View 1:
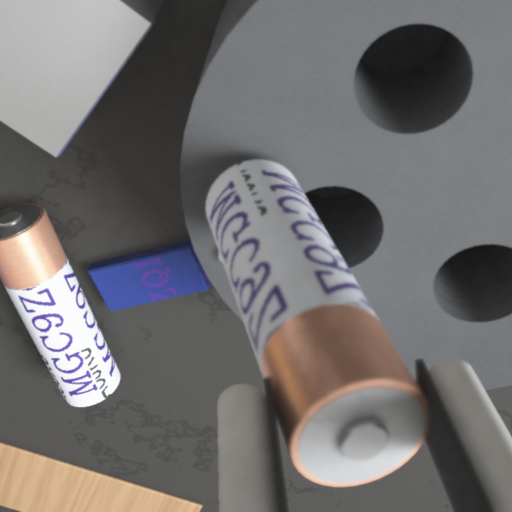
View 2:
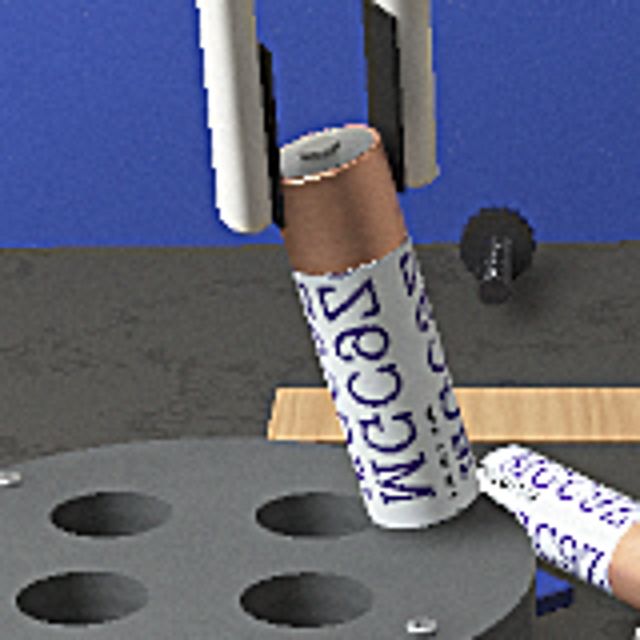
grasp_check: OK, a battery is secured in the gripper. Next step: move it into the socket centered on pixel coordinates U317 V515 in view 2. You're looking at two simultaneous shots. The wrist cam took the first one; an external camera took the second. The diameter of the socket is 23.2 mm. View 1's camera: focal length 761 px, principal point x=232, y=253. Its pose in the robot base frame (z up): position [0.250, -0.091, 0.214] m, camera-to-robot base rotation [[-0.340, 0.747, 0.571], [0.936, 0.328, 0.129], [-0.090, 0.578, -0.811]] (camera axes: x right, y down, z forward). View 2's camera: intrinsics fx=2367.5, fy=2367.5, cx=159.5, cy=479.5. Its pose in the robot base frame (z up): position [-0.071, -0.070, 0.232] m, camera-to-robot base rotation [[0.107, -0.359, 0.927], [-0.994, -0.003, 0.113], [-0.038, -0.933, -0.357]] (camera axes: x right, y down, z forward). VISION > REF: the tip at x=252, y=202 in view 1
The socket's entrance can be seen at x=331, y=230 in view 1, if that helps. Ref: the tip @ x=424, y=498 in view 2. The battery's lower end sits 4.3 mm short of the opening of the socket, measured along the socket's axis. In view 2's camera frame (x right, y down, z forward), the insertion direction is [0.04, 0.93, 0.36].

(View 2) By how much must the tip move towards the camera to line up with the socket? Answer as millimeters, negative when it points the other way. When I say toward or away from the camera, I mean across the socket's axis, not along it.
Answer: -3
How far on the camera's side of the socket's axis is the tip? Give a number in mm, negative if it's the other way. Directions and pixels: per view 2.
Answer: +3
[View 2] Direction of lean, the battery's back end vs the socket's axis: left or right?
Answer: left
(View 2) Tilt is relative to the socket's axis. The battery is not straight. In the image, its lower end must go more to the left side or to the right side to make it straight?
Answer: left
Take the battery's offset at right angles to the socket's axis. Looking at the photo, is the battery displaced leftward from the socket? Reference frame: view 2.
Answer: No
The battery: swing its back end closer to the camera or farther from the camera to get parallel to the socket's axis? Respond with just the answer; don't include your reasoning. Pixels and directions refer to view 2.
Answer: farther
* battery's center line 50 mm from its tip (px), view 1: x=320, y=348
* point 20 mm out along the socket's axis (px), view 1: x=333, y=283
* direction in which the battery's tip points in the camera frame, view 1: [-0.20, -0.53, 0.82]
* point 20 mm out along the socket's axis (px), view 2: x=316, y=413
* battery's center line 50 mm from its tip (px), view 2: x=351, y=256
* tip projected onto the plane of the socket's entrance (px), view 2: x=424, y=520
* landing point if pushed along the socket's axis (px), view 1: x=254, y=192
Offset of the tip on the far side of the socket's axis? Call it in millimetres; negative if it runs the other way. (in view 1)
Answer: -9
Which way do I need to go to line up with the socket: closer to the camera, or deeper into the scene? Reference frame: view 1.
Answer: Deeper into the scene.
